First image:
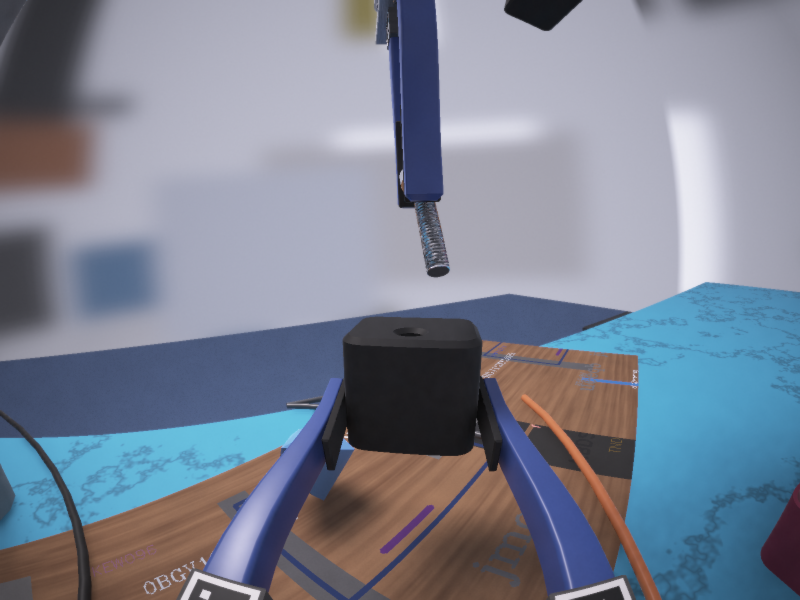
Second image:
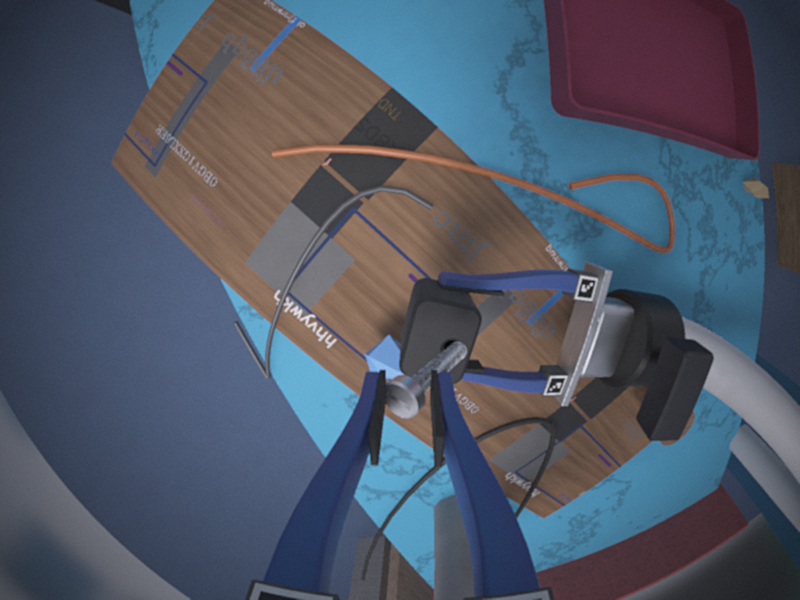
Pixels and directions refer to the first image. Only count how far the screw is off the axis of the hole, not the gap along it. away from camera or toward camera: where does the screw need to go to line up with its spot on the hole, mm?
toward camera, 1 mm
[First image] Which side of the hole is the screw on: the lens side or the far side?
the far side
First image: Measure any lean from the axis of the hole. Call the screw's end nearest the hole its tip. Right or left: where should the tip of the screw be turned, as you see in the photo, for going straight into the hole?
left
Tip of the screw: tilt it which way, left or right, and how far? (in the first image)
9° to the left
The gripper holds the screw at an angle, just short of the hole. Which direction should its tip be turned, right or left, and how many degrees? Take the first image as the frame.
Left, 9 degrees
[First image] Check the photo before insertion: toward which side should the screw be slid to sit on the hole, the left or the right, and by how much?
The left, 9 mm
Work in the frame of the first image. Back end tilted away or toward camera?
away
